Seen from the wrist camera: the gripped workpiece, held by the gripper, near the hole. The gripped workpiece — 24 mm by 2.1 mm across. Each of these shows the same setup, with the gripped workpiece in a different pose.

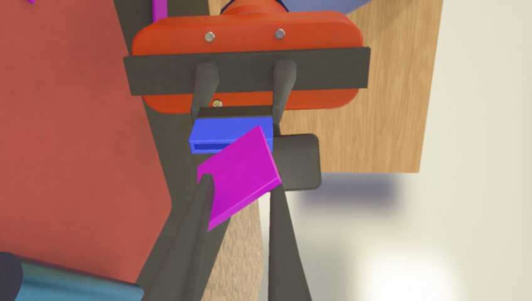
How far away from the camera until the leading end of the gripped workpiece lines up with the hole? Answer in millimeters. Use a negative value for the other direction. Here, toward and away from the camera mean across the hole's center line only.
2.0
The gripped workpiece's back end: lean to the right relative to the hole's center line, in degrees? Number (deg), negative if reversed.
9
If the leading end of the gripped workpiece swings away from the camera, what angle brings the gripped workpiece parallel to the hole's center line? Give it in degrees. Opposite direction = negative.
-11
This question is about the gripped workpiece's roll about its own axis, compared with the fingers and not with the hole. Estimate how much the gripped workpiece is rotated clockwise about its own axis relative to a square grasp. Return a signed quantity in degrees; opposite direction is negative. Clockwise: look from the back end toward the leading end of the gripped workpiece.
-31
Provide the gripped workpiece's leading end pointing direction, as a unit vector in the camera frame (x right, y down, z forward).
[-0.16, -0.46, 0.88]
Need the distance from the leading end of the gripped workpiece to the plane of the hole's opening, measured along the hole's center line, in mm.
3.5 mm

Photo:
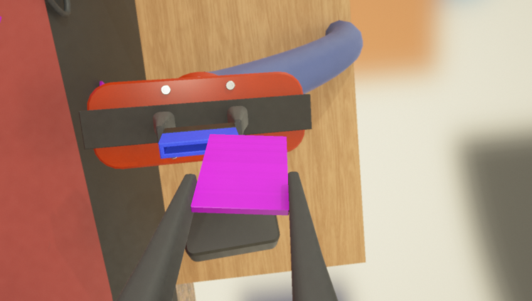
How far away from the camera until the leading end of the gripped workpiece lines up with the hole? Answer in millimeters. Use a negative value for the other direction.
3.3
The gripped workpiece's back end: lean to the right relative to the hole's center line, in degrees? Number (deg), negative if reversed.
-14
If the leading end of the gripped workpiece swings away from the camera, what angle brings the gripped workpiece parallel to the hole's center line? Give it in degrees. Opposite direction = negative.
18
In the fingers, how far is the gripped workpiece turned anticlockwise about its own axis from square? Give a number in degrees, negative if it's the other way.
-4
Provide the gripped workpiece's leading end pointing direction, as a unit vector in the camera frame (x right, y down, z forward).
[0.02, -0.59, 0.81]
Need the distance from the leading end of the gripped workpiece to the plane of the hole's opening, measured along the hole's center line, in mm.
11.9 mm

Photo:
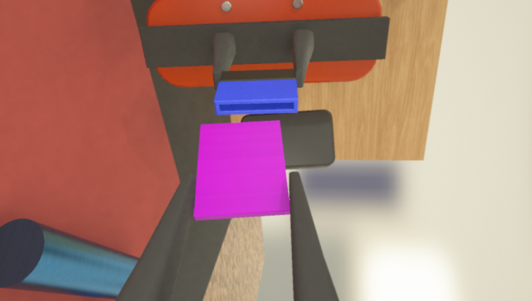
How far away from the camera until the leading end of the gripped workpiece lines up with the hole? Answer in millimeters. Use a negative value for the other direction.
-0.7
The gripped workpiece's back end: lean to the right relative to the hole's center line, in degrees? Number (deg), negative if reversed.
6
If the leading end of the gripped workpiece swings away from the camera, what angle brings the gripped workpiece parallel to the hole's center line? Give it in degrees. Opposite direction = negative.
12
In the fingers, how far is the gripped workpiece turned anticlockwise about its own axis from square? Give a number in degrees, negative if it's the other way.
-2
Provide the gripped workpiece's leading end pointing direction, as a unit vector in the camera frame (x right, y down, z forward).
[-0.06, -0.76, 0.65]
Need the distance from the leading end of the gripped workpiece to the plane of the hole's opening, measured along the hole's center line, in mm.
10.0 mm

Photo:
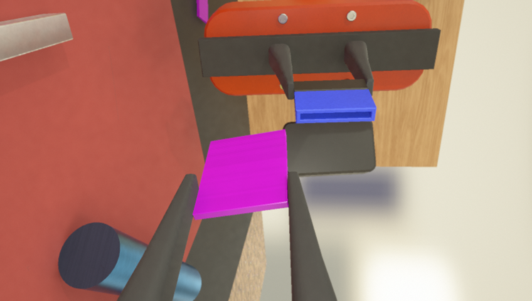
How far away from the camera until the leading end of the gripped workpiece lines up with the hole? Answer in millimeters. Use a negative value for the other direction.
3.2
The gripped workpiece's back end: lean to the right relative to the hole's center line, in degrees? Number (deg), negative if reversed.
0
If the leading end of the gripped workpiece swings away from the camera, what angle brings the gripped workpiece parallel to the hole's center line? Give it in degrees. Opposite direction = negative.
0
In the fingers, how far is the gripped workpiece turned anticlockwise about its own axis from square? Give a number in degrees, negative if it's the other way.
9
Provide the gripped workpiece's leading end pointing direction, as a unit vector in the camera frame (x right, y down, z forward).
[0.02, -0.59, 0.81]
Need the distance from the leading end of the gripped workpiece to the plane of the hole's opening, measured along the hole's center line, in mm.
14.2 mm

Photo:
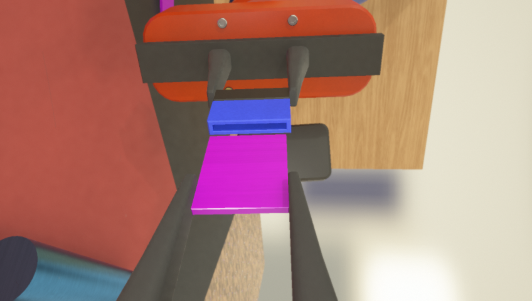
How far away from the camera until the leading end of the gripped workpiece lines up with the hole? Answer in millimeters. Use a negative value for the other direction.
0.0
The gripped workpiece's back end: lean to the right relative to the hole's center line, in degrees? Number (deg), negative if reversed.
0
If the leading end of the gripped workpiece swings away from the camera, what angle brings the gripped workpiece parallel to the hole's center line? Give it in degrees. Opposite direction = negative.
0
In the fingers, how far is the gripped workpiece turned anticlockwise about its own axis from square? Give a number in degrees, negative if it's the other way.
0
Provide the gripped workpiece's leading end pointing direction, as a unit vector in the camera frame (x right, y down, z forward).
[0.02, -0.59, 0.81]
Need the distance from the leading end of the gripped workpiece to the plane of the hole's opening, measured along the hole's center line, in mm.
6.0 mm

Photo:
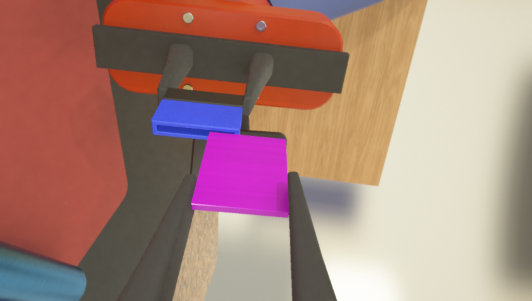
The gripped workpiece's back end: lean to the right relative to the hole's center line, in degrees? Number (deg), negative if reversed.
0
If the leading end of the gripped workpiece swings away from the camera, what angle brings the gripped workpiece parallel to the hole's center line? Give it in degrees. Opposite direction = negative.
0
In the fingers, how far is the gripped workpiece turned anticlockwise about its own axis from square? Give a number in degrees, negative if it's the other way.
-9
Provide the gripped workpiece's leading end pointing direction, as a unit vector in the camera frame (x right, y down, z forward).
[0.02, -0.59, 0.81]
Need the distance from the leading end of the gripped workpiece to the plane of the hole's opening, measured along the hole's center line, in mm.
0.4 mm

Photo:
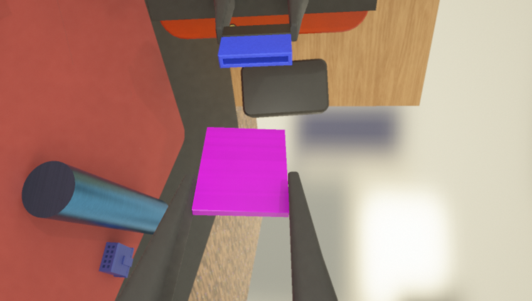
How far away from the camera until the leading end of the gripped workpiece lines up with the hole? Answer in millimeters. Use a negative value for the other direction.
-3.2
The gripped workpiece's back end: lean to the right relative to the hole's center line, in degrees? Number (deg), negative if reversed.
0
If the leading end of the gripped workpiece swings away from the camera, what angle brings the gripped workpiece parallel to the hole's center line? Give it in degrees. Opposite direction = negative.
-2
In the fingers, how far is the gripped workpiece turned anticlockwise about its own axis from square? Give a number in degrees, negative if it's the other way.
-5
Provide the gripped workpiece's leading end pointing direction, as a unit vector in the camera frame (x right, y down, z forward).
[0.00, -0.68, 0.73]
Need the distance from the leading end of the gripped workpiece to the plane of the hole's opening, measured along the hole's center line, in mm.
35.2 mm

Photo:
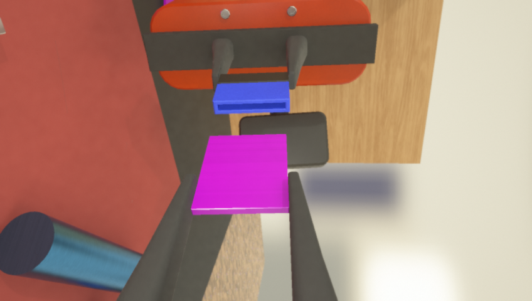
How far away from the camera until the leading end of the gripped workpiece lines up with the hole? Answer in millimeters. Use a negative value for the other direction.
-0.1
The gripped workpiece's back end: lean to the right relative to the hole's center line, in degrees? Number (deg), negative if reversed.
0
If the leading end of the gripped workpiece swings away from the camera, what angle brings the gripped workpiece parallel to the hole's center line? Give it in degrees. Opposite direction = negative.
0
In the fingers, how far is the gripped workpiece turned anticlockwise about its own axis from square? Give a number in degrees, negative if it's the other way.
0
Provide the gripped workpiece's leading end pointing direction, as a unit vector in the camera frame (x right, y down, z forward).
[0.02, -0.60, 0.80]
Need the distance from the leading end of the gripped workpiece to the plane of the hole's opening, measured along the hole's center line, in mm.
19.2 mm
